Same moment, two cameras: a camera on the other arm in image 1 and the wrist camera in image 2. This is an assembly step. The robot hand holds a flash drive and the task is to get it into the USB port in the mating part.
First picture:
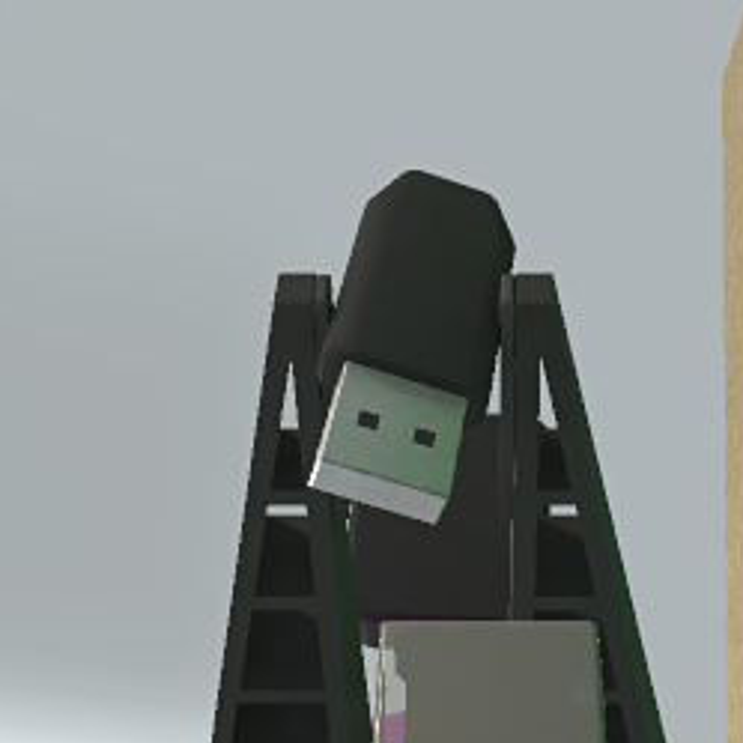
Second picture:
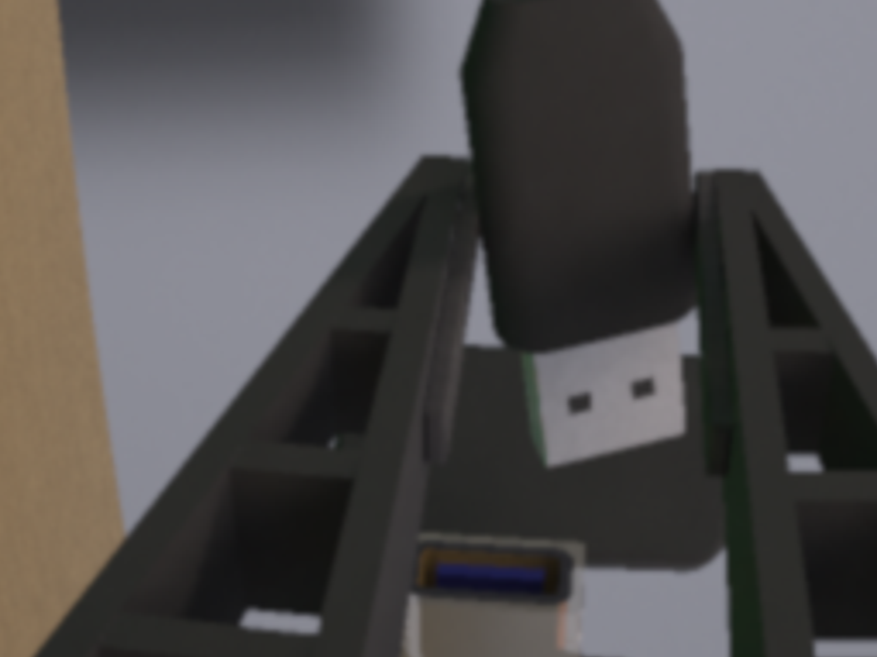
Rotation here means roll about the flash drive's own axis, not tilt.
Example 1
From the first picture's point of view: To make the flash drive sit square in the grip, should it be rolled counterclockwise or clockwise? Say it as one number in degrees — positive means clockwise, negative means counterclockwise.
-18
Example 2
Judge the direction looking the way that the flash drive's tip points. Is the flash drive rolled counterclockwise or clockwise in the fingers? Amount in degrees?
counterclockwise, 18°
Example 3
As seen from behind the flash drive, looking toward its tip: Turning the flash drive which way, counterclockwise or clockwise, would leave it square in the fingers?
clockwise
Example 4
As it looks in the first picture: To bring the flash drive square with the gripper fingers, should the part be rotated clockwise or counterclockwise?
counterclockwise
